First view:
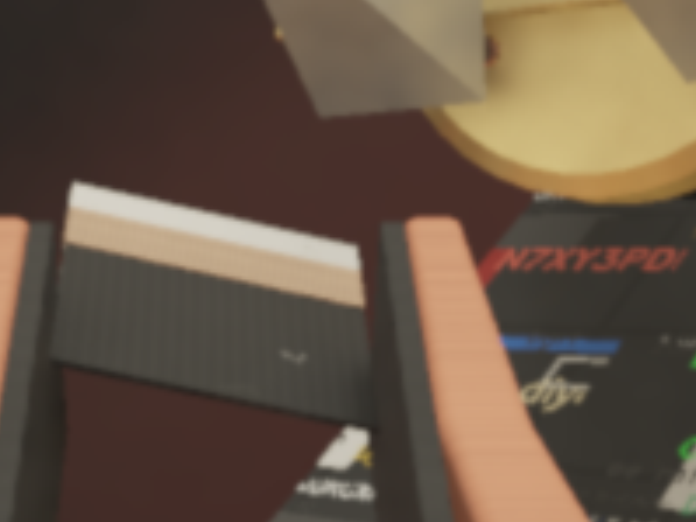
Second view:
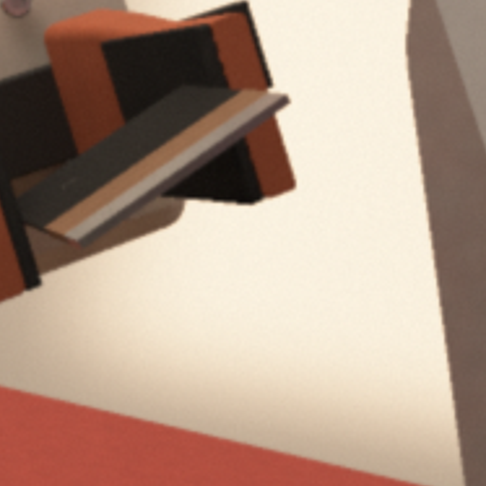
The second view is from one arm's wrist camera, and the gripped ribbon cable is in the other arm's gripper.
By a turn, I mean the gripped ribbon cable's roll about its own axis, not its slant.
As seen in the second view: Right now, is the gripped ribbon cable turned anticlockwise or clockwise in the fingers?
anticlockwise
